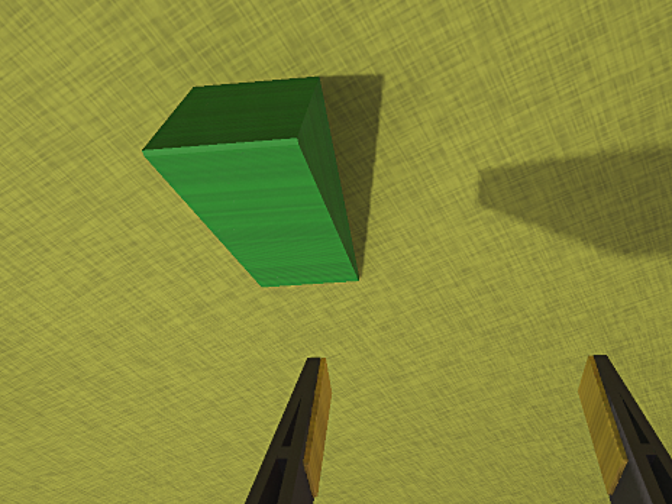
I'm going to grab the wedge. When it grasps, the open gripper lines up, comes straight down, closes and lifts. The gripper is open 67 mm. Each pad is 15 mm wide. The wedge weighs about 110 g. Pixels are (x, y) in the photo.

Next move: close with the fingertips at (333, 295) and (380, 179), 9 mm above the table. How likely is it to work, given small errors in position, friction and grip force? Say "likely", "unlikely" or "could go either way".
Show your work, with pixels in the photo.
Way in: clear.
The fingers overlap it by 12 mm from their tips.
They meet a corner or a slope.
That's too steep for friction to hold.
Answer: unlikely
